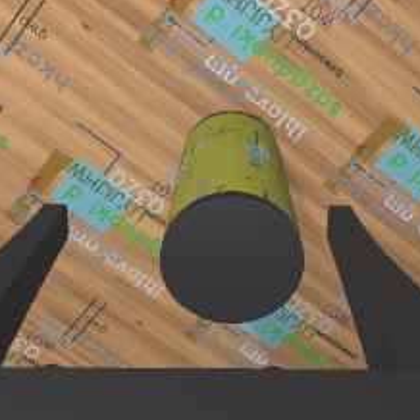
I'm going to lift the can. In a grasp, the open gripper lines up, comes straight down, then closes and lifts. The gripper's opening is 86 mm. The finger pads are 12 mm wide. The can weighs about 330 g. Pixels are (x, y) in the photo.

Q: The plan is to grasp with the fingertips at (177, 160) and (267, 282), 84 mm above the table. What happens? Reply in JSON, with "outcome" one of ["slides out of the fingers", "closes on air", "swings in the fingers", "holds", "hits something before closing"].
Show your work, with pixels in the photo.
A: Way in: clear.
The fingers overlap it by 38 mm from their tips.
Width at the pads: 65 mm
Once gripped, the pads press on it head-on.
Weight: about 330 g
Center of mass: (231, 198), 5 mm horizontally from the middle of where it's gripped
The pads can hold that.
Answer: {"outcome": "holds"}
